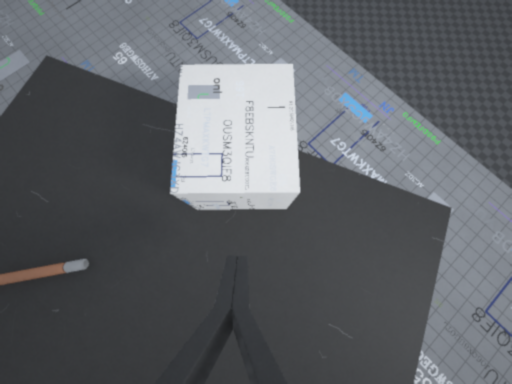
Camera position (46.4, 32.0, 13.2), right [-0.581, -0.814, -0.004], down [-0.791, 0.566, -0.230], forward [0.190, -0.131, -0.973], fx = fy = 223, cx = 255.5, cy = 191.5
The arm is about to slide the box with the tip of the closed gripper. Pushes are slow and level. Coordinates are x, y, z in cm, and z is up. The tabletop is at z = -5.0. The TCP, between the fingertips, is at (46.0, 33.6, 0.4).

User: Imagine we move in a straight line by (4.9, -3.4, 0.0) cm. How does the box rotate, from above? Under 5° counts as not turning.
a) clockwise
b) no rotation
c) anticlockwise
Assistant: b
